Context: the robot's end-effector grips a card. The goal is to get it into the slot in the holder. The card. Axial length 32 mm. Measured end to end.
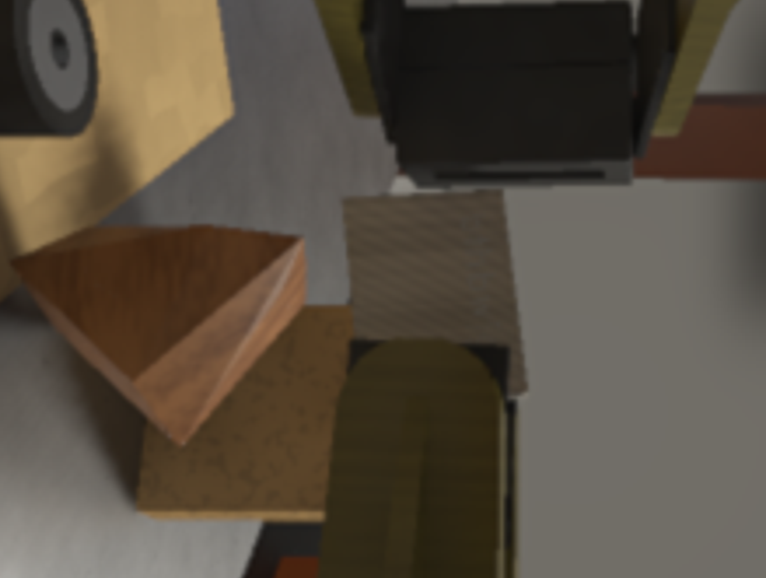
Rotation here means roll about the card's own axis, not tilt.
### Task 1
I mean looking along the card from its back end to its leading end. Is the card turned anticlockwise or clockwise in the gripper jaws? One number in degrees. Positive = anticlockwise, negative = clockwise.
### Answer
-16

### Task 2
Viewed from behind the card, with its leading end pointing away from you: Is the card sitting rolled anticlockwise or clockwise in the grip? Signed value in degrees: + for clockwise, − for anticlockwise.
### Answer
16

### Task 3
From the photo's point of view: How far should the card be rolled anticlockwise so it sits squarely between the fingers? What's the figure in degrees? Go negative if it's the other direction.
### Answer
16

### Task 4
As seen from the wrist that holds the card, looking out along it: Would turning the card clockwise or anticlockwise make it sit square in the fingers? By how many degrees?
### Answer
Anticlockwise, 16 degrees
